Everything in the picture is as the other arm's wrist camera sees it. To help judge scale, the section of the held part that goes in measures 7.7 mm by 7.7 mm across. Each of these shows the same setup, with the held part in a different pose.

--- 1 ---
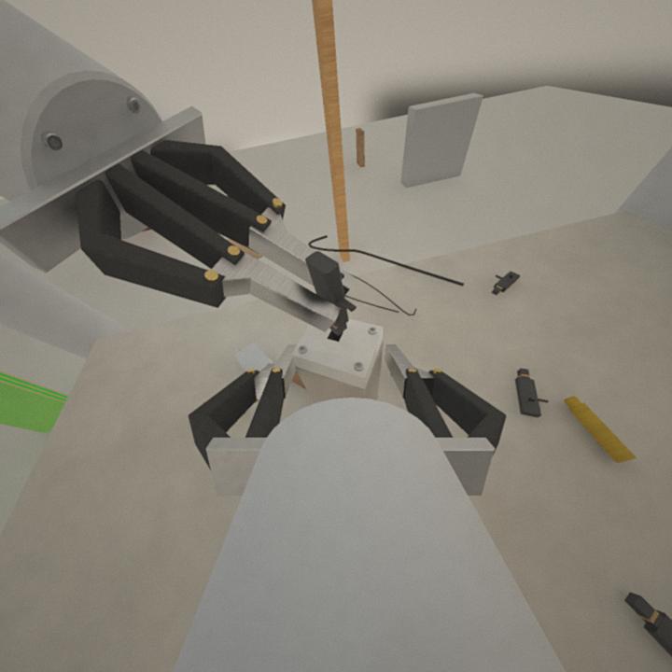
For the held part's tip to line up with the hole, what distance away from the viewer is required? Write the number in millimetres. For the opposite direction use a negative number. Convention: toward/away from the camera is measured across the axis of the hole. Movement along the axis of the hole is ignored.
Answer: 3.5
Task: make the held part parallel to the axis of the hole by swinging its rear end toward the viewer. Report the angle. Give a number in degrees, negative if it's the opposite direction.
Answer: -2
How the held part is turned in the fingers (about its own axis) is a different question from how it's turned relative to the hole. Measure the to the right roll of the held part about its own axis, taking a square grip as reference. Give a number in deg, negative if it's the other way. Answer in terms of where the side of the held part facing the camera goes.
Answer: -26
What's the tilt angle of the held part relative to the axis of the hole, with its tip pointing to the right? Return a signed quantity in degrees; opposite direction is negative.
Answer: 3
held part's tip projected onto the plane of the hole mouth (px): [340, 338]

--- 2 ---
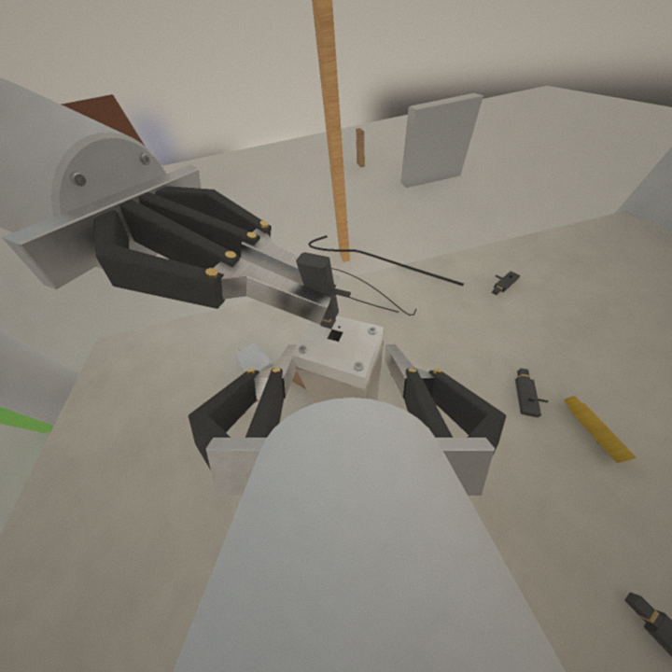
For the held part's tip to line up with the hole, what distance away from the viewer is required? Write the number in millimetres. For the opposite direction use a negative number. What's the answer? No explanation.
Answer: -5.9
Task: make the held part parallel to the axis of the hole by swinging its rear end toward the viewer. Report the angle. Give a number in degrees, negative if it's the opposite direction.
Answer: -2
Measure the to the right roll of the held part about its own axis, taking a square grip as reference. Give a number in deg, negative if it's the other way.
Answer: -11
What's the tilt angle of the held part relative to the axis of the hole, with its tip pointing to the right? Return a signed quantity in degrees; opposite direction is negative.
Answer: 1
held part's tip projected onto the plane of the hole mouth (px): [329, 329]

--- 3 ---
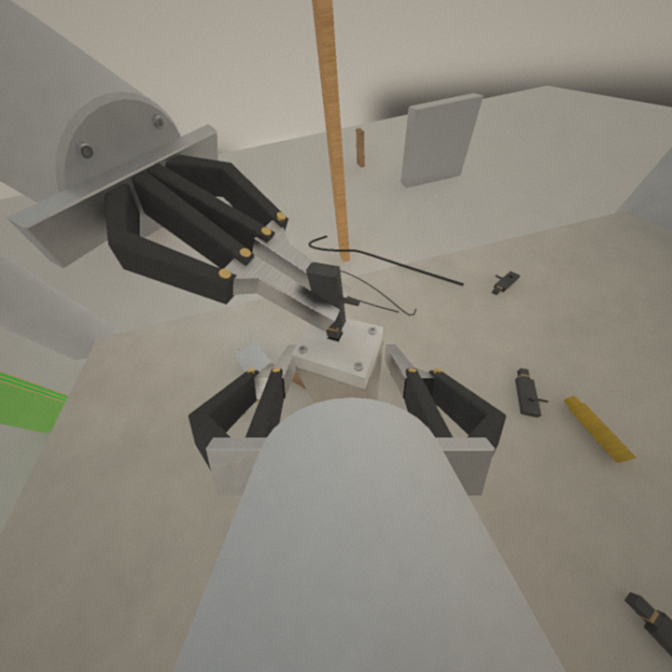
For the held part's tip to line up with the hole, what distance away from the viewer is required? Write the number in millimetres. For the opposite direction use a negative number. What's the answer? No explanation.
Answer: 0.0
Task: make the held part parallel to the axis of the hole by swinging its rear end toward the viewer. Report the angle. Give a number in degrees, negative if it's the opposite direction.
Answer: 0
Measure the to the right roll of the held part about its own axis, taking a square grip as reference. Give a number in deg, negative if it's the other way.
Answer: 0
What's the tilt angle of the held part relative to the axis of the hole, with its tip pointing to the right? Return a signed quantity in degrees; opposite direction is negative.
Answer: 0
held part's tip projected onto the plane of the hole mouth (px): [335, 335]
